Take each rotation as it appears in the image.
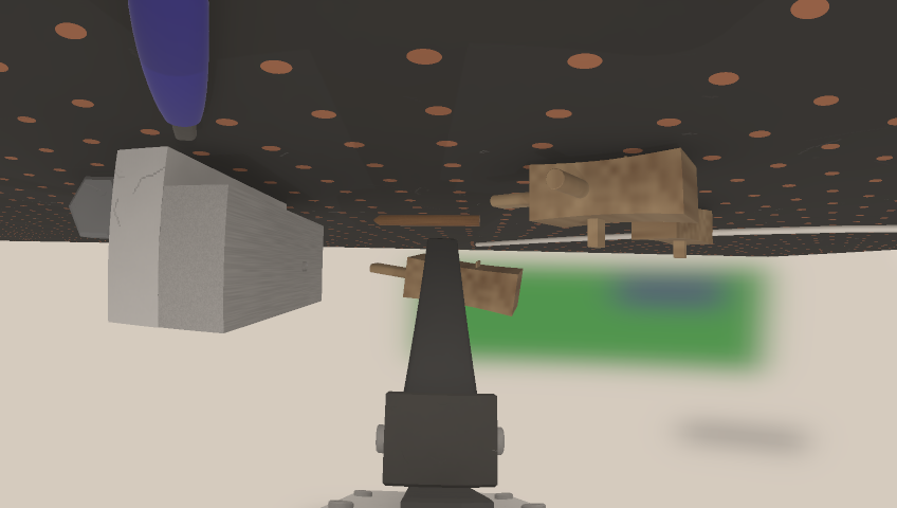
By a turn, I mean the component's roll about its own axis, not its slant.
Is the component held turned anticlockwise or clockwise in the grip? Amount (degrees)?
33.3° anticlockwise

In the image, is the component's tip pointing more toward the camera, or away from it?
away

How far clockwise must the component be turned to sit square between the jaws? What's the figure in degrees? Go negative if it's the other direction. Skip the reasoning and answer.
+33.3
